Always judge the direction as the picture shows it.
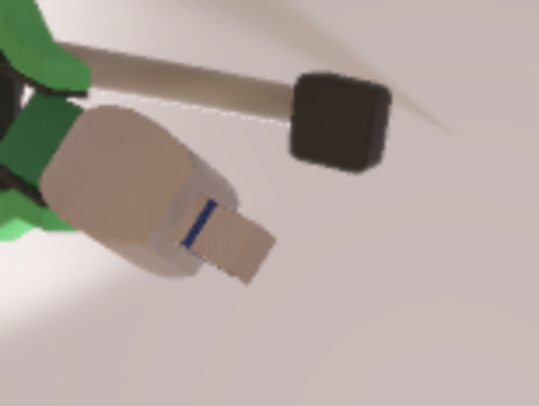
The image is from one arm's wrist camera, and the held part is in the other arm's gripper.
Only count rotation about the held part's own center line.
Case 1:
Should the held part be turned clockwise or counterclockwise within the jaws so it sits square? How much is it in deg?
counterclockwise, 31.3°

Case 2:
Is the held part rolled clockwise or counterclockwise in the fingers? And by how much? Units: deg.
clockwise, 31.3°
